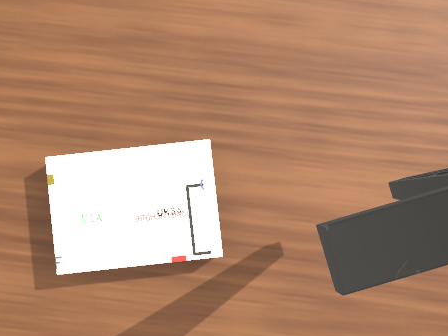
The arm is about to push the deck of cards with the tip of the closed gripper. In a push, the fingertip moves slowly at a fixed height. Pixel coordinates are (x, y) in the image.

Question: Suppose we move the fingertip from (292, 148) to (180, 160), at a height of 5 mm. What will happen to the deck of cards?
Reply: It slides, and turns counterclockwise by about 15° (seen from above).

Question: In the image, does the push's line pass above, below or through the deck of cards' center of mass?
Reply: Above it

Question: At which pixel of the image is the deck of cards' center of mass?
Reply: (135, 206)

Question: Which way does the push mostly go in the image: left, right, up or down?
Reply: left
